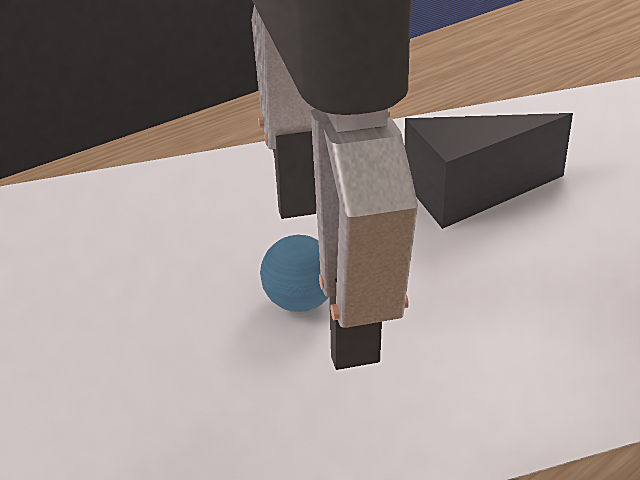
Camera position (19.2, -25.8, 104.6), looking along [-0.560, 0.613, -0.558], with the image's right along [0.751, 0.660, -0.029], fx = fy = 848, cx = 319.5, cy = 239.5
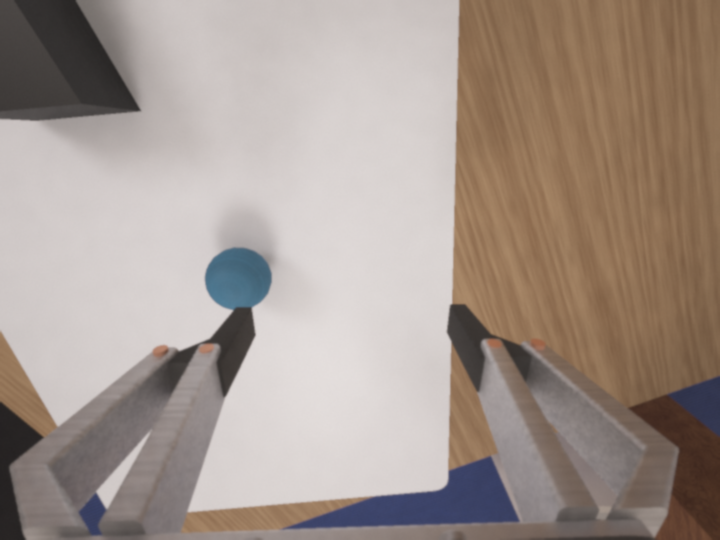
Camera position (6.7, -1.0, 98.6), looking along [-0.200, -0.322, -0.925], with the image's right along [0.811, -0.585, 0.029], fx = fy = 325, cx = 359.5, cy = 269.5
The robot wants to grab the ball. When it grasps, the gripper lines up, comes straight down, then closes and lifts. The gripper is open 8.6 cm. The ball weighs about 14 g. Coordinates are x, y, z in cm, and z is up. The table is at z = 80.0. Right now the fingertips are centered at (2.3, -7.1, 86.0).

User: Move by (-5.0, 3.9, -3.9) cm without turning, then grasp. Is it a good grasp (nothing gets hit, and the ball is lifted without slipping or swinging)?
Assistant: Yes
